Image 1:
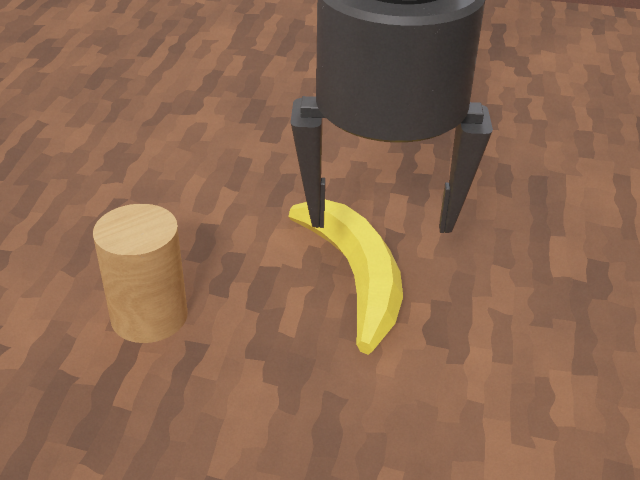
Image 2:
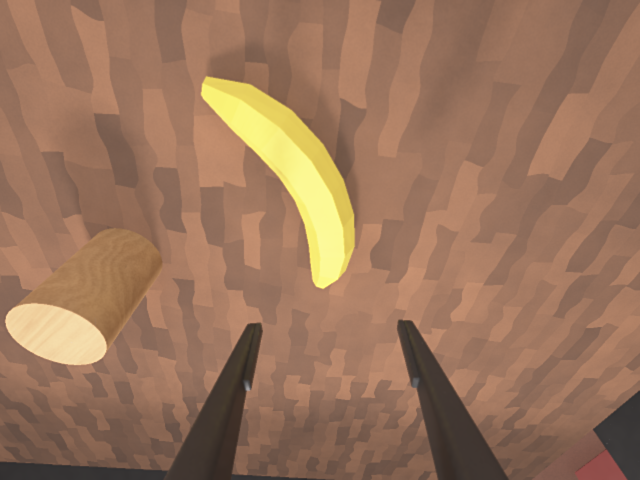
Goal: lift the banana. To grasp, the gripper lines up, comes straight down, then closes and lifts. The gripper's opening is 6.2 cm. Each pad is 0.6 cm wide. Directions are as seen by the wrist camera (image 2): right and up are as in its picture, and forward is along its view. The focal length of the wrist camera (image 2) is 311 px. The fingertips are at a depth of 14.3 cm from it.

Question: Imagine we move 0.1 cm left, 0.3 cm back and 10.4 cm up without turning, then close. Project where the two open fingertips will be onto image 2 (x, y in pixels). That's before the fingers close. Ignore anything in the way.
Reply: (258, 98) and (395, 93)

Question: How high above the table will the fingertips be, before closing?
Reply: 1.3 cm

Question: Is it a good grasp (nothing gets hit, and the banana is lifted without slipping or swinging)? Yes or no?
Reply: No
